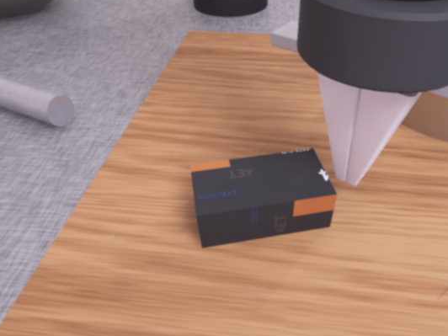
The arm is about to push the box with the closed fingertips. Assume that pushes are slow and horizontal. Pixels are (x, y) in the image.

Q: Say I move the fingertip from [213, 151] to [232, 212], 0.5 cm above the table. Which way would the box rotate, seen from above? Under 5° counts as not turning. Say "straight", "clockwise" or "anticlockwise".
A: anticlockwise
